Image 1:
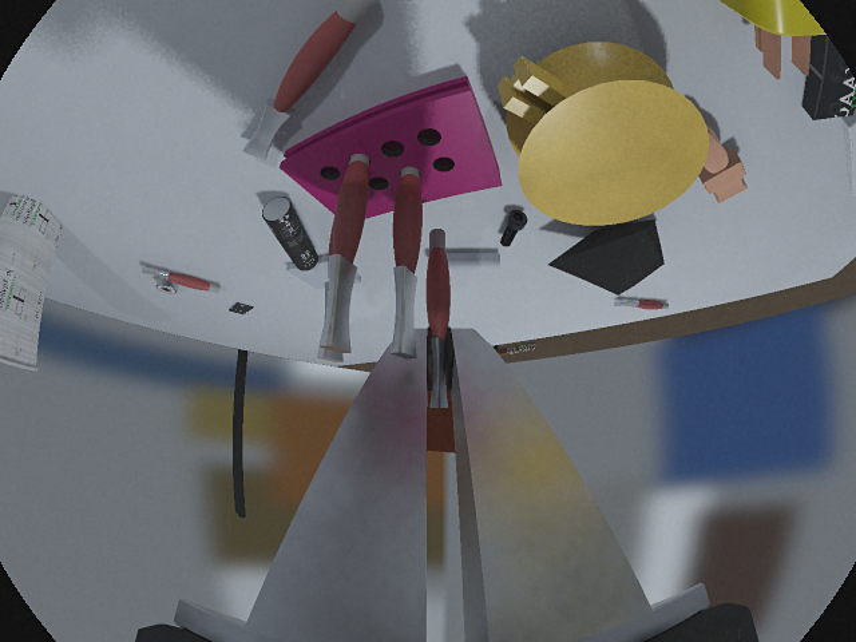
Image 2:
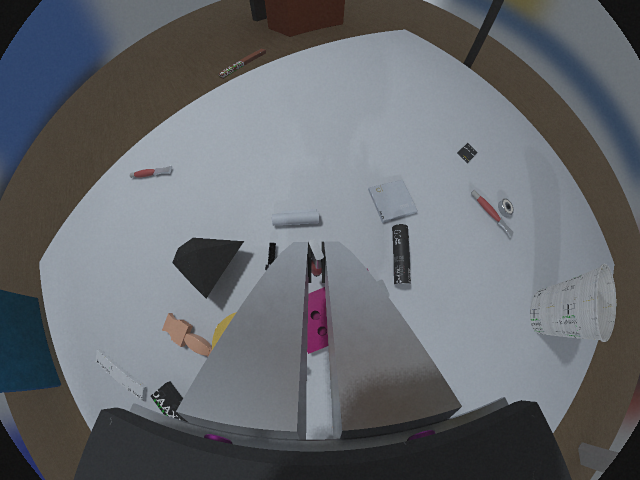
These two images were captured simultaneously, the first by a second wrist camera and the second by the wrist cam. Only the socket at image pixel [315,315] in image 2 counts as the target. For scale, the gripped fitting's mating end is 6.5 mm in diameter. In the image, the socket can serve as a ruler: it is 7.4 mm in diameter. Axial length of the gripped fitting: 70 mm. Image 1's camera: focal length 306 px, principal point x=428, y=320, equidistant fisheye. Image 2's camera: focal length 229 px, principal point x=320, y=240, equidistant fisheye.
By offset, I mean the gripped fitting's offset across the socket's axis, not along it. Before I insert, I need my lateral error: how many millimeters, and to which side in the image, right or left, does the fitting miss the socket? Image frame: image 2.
1 mm, right

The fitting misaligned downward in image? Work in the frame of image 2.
No

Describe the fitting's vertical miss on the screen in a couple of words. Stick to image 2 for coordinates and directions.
Too far up

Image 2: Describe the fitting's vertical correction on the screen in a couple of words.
Move it down
